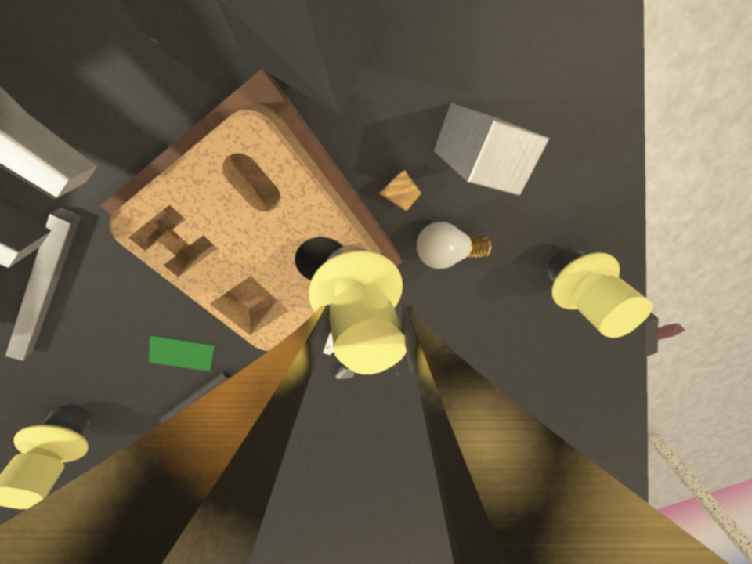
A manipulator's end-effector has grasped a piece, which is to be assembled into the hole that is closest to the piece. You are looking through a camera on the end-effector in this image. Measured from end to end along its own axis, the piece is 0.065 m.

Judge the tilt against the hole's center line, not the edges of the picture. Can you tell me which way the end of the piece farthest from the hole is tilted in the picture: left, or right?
Right

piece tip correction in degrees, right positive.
5

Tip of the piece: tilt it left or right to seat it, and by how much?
Right by 5°

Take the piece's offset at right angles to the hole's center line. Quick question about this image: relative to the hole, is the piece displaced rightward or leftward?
It's displaced rightward.

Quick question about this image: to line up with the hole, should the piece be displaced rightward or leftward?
It should be displaced leftward.

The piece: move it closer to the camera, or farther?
Closer

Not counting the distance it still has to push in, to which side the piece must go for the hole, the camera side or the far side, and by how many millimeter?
To the camera side, 2.3 mm.
